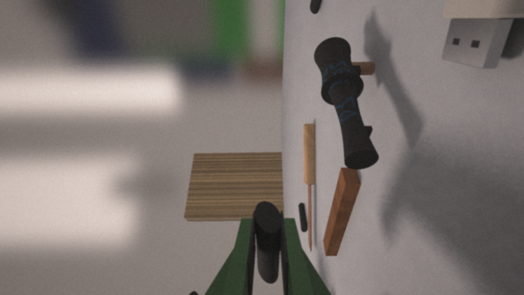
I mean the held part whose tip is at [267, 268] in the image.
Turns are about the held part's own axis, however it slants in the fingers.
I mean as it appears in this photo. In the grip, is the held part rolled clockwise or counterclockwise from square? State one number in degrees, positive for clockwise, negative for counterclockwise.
-19
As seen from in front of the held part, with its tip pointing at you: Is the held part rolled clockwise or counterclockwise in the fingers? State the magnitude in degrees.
Clockwise, 19°
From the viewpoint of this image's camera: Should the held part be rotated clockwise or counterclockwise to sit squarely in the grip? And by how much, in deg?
Clockwise, 19°
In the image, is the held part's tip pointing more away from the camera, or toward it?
Away
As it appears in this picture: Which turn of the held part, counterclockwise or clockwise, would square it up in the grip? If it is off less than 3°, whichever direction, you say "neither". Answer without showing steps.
Clockwise
